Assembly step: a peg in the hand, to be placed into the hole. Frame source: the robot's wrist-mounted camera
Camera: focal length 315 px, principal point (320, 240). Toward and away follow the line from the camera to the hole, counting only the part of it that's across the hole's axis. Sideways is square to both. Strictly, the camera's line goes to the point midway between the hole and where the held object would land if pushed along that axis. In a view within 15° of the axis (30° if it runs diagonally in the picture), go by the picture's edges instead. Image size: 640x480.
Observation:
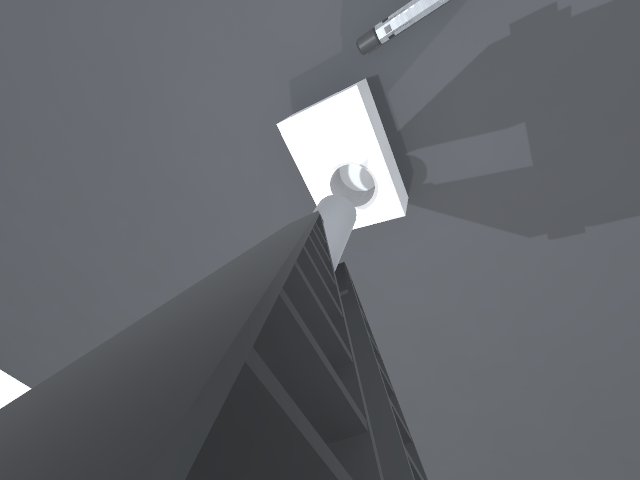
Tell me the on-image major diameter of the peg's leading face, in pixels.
41 px
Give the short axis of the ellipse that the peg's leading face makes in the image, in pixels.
35 px
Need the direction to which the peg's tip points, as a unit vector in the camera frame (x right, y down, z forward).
[0.29, -0.53, 0.79]
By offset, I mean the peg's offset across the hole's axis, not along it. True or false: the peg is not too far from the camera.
False
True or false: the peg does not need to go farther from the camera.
True
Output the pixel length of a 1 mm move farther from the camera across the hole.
1.7
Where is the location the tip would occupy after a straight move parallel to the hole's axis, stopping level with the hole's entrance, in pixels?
(347, 193)
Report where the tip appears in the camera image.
(336, 213)
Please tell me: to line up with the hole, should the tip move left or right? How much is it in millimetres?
0 mm
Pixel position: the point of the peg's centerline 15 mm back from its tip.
(328, 229)
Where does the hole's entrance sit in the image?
(351, 187)
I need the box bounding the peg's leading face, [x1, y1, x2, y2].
[317, 194, 356, 231]
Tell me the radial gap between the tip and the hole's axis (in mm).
4 mm
